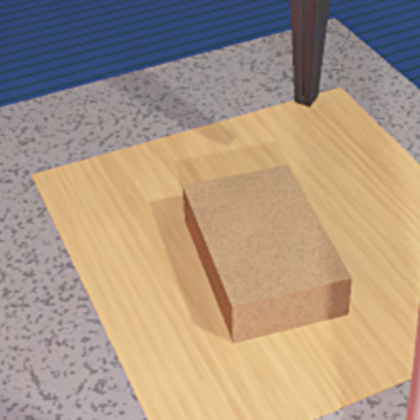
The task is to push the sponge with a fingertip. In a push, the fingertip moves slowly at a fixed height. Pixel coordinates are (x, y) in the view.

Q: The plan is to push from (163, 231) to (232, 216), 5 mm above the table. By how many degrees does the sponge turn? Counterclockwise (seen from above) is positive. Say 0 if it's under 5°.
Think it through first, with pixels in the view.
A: In the view, it goes mostly right.
The center of mass is at (262, 247). Projected to the push's height, it's at (262, 259).
The push's line passes above the center of mass.
Pushing right, above the center of mass, turns it clockwise.
Answer: -25
